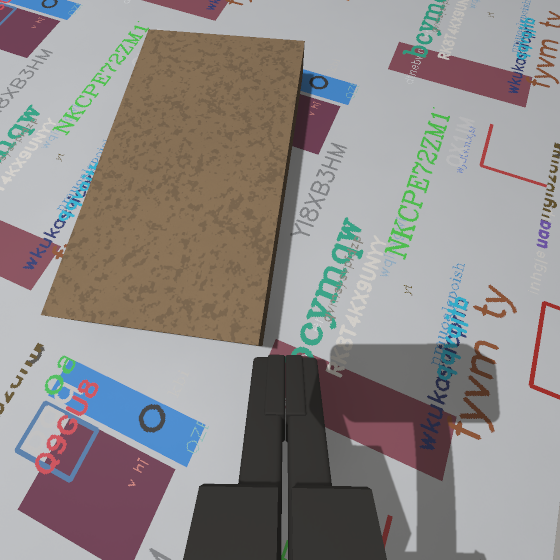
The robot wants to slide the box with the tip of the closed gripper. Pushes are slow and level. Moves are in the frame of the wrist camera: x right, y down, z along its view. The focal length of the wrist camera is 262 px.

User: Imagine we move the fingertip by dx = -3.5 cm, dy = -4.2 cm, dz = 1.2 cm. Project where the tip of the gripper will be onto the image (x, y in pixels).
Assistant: [219, 284]

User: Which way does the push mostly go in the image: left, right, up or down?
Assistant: up

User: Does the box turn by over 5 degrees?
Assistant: Yes.

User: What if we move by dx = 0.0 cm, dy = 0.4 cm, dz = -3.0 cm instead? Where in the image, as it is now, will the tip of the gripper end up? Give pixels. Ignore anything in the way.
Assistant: [286, 406]

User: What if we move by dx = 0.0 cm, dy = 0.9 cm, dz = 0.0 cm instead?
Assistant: [285, 388]

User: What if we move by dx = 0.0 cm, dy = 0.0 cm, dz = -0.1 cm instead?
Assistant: [285, 371]
